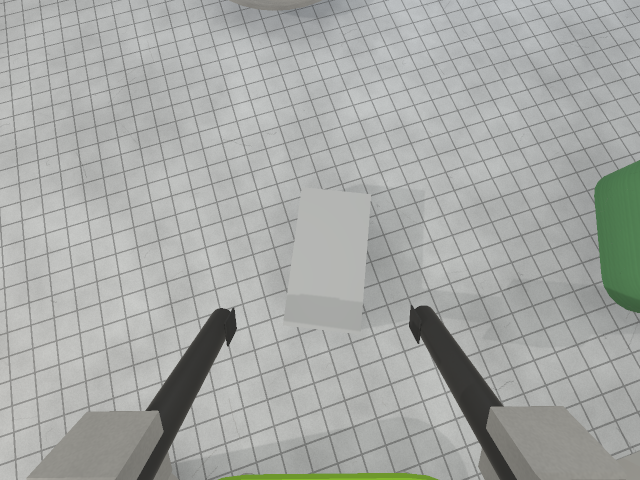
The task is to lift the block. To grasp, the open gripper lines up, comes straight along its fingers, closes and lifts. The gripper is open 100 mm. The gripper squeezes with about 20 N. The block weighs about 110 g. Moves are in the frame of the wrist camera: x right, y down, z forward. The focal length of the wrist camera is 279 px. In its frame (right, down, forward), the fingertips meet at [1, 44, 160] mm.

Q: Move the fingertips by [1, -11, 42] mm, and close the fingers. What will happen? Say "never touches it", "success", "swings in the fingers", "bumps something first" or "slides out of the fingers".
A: success

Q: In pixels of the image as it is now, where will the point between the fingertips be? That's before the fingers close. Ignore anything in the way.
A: [323, 285]

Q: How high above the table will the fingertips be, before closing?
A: 7 mm
